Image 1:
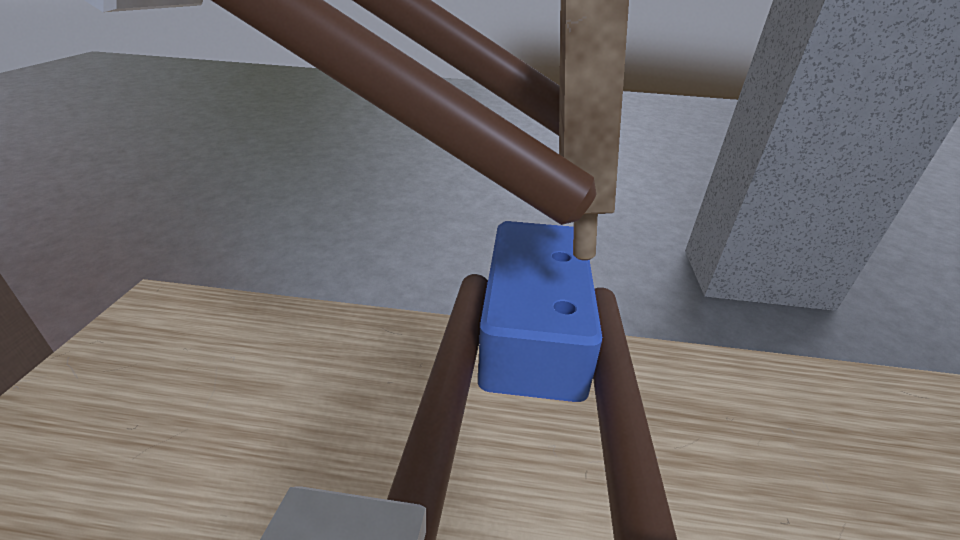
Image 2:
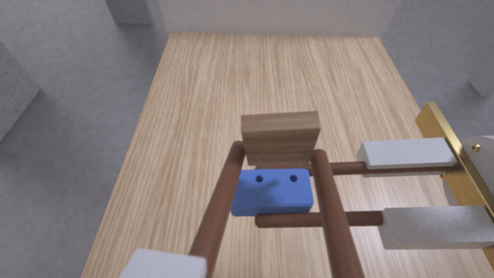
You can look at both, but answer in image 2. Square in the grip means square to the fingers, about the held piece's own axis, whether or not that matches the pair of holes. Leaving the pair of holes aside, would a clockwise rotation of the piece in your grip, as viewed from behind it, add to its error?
No

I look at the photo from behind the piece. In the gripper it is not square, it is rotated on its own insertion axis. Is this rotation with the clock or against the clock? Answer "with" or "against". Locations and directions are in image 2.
against

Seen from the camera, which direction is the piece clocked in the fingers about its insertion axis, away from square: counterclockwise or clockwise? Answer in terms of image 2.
counterclockwise

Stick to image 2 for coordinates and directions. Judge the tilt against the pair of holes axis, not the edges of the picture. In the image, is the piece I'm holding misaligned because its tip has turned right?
Yes

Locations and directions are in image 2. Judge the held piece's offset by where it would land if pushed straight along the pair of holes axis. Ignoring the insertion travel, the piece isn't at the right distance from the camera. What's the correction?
Bring it closer to the camera.

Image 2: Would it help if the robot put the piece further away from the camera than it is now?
No

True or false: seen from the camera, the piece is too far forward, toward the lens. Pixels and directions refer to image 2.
False

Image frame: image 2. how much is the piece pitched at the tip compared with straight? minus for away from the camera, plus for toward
-8°

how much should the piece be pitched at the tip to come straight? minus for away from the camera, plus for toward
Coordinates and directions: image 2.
+8°
